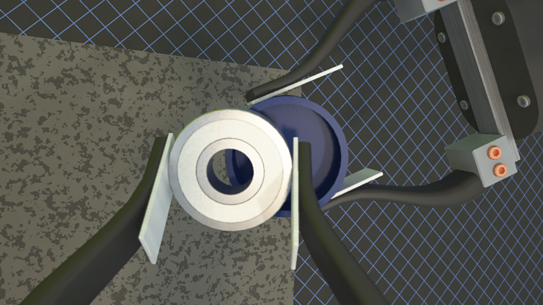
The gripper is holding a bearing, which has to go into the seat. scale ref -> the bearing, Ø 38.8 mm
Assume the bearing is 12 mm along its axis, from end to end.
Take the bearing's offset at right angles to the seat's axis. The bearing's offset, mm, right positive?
-17.7 mm
